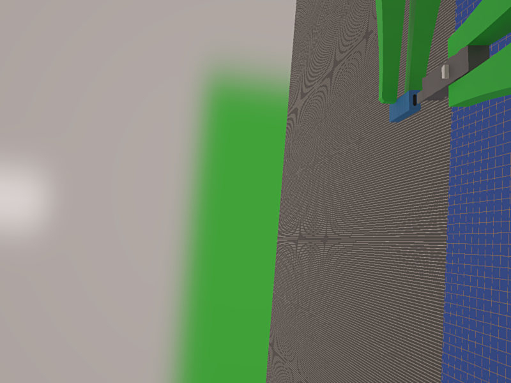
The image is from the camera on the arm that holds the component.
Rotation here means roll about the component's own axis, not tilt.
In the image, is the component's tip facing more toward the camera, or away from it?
away
